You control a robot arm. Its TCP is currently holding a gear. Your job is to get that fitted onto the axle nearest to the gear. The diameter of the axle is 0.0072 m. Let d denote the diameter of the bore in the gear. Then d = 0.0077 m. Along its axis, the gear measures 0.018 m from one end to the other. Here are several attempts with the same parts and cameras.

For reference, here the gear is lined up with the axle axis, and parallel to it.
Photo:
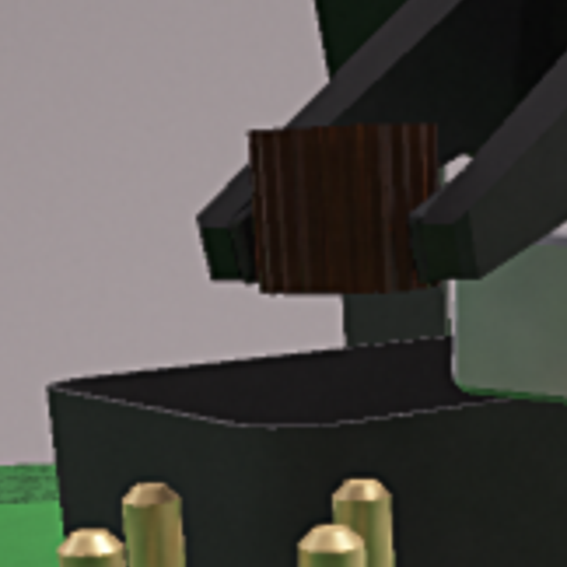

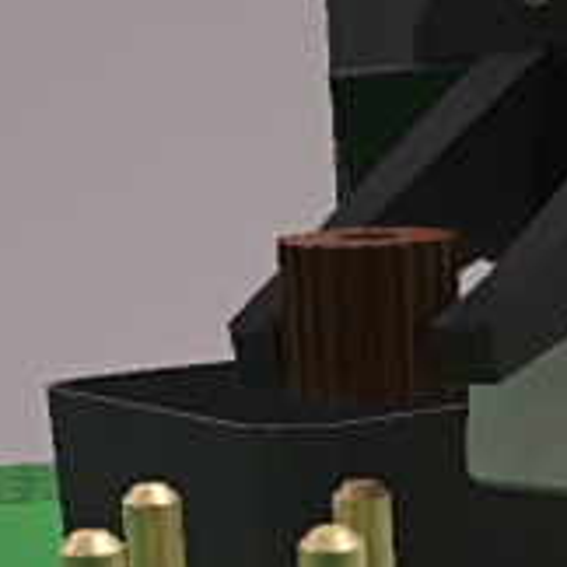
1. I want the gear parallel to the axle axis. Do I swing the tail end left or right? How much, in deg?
0 degrees

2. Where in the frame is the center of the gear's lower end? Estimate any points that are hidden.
[374, 386]

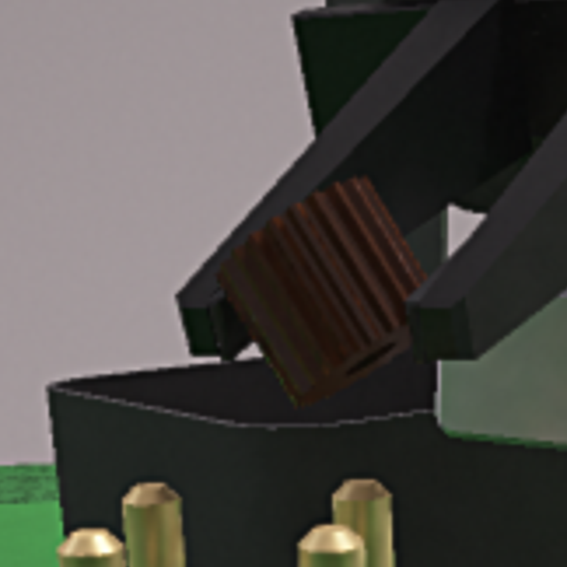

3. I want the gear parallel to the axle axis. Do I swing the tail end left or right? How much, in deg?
Right, 29 degrees

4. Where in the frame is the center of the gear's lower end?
[370, 359]

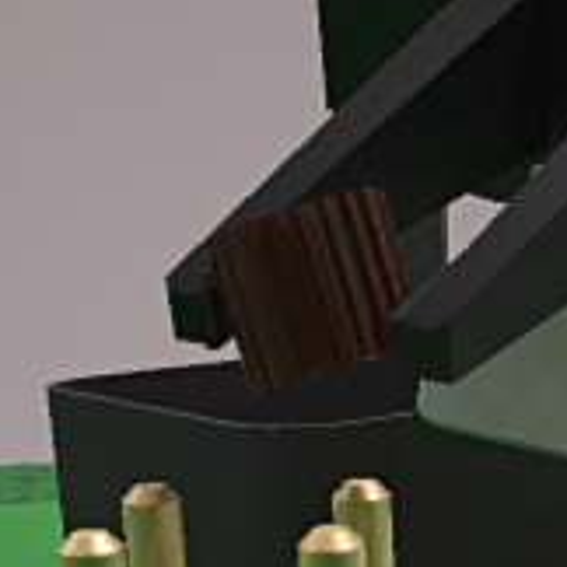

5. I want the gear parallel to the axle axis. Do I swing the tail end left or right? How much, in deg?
Right, 14 degrees

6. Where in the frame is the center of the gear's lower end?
[339, 367]

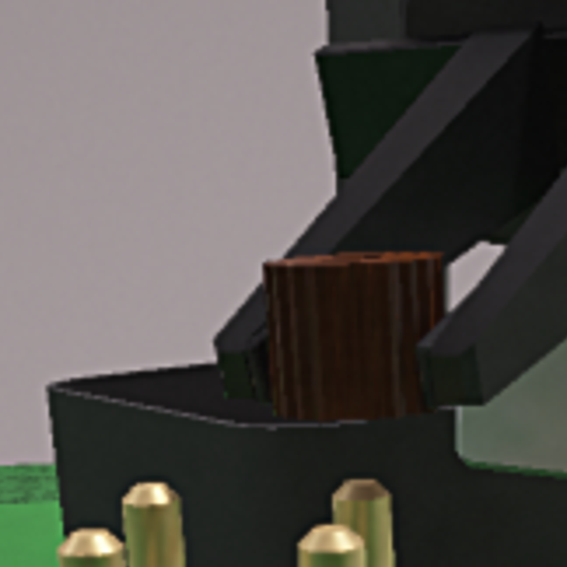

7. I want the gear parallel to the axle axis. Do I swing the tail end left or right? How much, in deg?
0 degrees

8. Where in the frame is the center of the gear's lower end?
[361, 407]

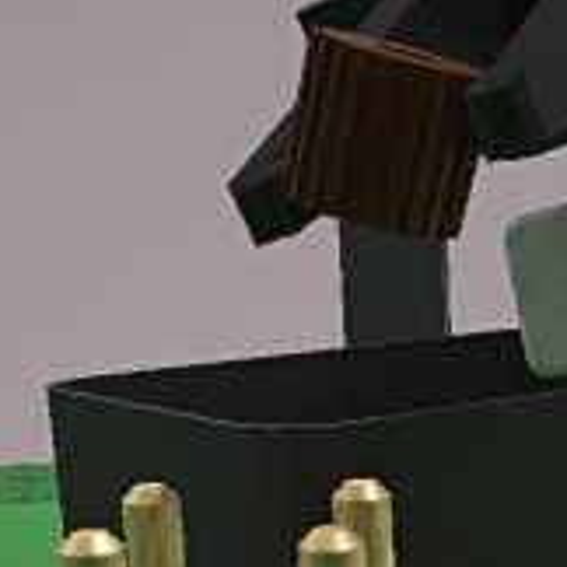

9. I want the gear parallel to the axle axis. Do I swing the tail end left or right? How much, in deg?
Left, 16 degrees

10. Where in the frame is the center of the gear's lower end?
[369, 212]

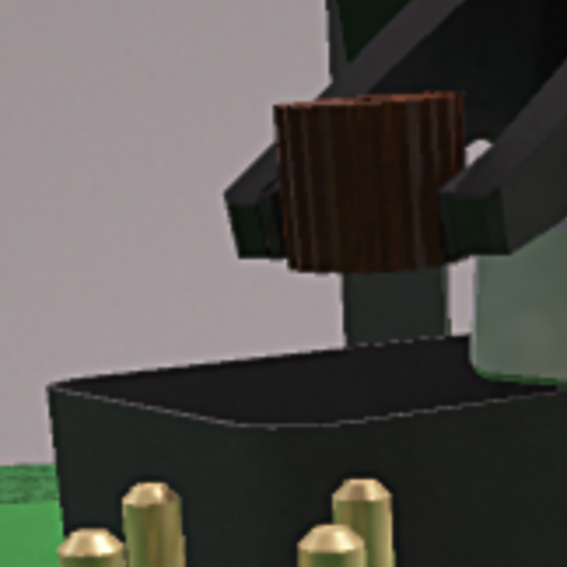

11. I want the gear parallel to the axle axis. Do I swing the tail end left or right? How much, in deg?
Right, 1 degree

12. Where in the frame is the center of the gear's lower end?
[379, 261]
